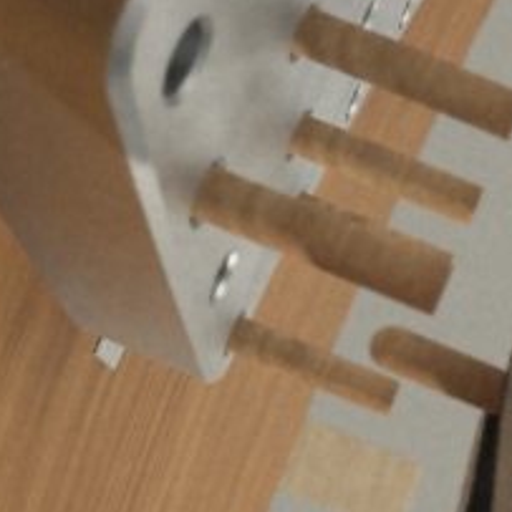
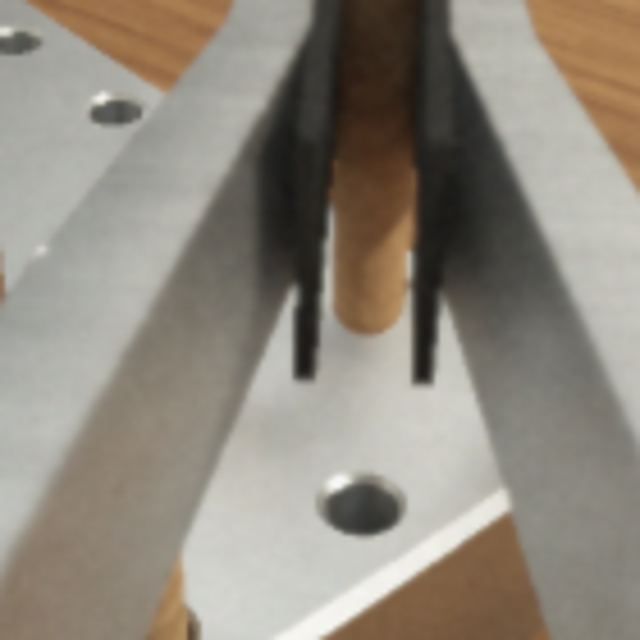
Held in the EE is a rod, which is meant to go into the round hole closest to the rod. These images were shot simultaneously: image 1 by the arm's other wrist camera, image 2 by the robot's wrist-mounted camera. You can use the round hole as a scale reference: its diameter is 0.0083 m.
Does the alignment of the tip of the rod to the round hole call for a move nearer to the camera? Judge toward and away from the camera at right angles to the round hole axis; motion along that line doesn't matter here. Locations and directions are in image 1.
no

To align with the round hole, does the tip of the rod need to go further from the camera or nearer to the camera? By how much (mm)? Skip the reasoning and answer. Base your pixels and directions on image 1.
1.3 mm further
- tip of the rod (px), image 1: (371, 339)
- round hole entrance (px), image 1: (223, 276)
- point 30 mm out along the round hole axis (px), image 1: (398, 349)
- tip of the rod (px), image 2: (366, 327)
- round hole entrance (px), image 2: (361, 503)
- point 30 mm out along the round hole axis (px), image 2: (372, 283)
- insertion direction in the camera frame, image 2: [-0.04, 0.89, 0.45]
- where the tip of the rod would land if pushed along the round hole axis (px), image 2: (357, 511)
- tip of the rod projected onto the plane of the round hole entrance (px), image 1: (221, 276)

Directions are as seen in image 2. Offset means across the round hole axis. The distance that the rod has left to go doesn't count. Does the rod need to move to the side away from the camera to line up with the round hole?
Yes
